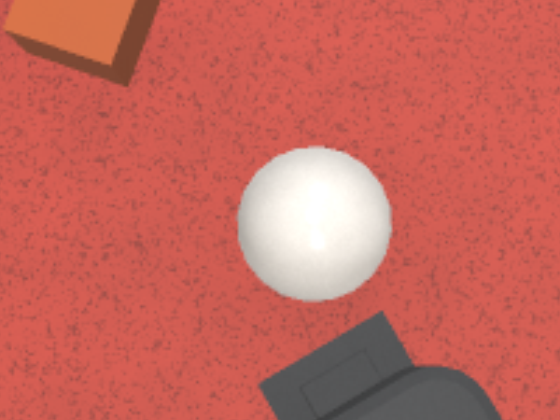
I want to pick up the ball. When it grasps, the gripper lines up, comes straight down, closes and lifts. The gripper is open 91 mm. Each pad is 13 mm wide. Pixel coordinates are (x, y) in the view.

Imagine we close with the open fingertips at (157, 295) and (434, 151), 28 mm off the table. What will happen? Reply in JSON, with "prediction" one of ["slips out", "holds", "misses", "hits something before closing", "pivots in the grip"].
{"prediction": "holds"}
